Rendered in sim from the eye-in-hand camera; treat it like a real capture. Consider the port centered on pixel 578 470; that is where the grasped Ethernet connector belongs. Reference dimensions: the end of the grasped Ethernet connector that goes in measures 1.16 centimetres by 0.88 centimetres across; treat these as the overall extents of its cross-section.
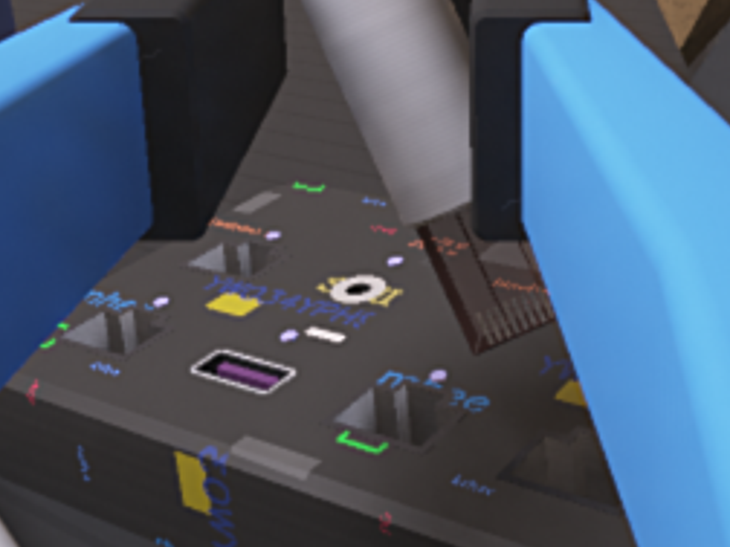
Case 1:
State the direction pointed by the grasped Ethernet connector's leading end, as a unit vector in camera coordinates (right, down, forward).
[0.42, 0.91, -0.01]
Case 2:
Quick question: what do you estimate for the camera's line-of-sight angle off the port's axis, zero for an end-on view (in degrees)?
55
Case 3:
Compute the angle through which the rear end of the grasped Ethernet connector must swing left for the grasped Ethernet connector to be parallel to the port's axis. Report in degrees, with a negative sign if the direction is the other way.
-20
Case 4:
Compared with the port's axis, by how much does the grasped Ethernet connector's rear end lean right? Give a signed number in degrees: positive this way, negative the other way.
-20
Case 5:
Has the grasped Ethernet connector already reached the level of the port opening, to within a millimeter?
No
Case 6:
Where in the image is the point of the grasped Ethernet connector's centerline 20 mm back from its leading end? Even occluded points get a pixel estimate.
[447, 156]
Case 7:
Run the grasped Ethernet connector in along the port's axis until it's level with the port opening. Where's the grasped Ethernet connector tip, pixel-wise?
[535, 431]
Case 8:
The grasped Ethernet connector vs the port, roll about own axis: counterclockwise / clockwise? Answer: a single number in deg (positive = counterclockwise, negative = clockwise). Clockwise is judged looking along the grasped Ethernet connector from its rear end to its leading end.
31
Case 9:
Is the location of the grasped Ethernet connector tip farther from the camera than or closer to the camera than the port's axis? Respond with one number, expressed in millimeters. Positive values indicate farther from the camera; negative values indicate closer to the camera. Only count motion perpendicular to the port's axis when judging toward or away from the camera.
7
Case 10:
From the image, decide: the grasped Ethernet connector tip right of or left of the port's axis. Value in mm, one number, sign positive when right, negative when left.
-4
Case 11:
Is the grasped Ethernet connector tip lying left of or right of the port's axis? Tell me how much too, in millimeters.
4 mm left
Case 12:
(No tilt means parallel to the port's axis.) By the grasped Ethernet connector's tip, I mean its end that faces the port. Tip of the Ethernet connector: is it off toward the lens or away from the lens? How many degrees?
Toward the lens, 13°
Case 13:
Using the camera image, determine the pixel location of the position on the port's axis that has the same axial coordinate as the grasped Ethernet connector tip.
[570, 359]
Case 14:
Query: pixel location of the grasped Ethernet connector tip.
[525, 325]
